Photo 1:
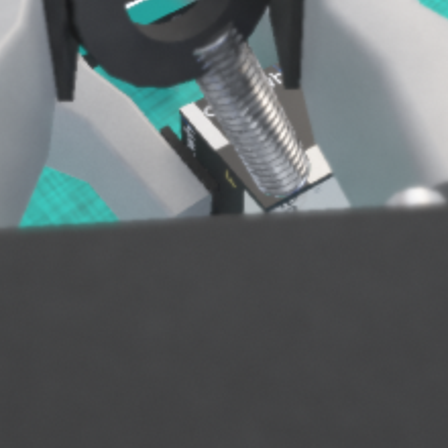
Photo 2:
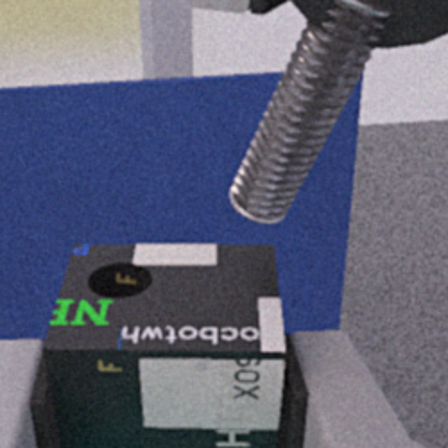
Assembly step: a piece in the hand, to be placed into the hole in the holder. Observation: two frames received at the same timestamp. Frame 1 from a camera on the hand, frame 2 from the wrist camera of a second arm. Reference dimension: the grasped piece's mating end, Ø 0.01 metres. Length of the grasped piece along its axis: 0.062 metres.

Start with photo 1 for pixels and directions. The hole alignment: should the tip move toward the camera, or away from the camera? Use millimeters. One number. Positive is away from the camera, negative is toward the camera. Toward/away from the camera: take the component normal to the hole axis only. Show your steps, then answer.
Photo 1: tip at (283, 173), hole at (335, 112)
Photo 2: tip at (257, 204), hole at (120, 280)
Let g be the gap along the axis, d the offset away from photo 1's camera, and s the offset to the right in photo 1
s ≈ -8.4 mm
In photo 1 it looks -11.0 mm out along the axis: 0.72 g + 0.7 d + 0.02 s = -11.0
In photo 2 it looks 10.2 mm out along the axis: 0.84 g - 0.34 d + 0.42 s = 10.2
Solving: g = 7.1 mm, d = -22.8 mm
So: 22.8
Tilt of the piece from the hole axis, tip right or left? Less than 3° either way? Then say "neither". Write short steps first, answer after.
Tip at (283, 173)
30 mm back along its center line: (215, 50)
If it were straight, that would be at (289, 33)
The difference has a component of 72.3 px left
At about 6.72 px/mm, that's 72.3 / 6.72 = 10.8 mm
Its tail end leans asin(10.8 / 30) = 21° that way, so its tip points right
So: Right
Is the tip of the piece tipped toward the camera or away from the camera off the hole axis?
Away
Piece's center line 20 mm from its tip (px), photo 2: (311, 94)
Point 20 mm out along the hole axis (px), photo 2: (109, 159)
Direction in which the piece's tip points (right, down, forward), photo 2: [-0.28, 0.59, 0.76]
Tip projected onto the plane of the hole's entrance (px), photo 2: (255, 243)
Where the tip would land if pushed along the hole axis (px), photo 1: (282, 201)
